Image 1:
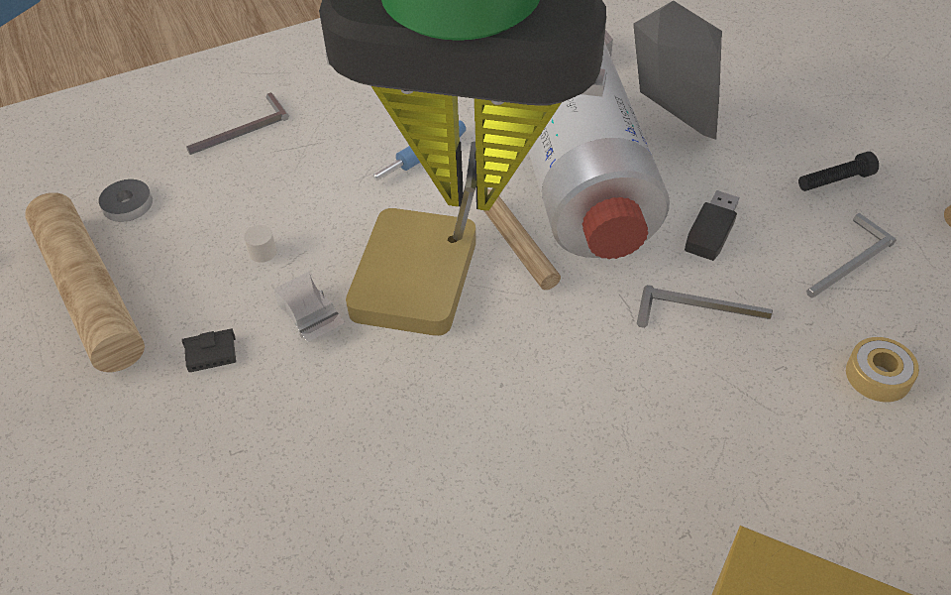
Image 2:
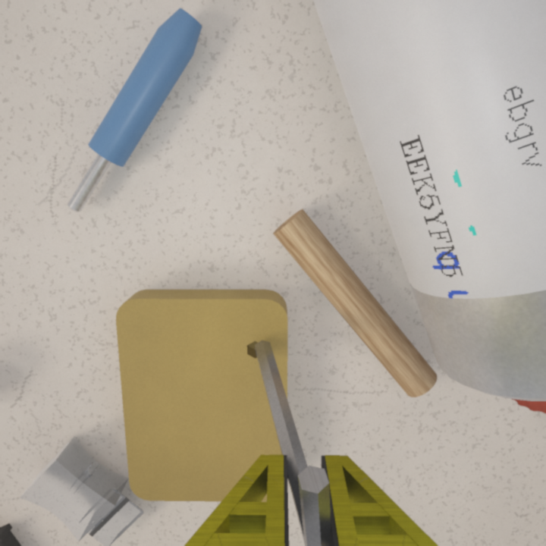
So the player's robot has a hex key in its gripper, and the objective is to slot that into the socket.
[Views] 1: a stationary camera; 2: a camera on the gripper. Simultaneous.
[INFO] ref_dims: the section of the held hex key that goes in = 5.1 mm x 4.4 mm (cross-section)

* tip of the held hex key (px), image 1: [457, 236]
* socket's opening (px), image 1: [452, 239]
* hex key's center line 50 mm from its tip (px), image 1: [469, 190]
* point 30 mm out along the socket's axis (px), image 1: [449, 193]
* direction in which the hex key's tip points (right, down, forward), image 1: [-0.12, 0.33, 0.93]
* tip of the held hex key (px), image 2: [262, 346]
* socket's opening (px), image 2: [255, 349]
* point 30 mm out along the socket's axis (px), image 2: [247, 401]
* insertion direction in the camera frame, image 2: [0.02, -0.22, 0.97]
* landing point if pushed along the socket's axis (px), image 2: [262, 345]
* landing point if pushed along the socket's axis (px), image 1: [457, 237]

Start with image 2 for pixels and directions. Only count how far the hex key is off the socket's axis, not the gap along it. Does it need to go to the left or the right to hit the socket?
left

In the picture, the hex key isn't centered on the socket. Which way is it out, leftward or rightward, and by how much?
Rightward, 1.9 mm

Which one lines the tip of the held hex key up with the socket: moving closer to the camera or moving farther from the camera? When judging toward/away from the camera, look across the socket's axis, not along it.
farther

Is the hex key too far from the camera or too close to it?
Too close to the camera, by 1.7 mm.

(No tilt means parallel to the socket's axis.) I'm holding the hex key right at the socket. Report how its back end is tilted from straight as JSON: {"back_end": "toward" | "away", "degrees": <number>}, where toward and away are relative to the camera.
{"back_end": "away", "degrees": 17}

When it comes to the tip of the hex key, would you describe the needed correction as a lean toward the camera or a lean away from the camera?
Away

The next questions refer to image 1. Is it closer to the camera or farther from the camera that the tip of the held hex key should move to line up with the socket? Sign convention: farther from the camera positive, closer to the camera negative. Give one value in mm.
-0.8

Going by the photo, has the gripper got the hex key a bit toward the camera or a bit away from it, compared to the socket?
A bit away from the camera, 0.8 mm.
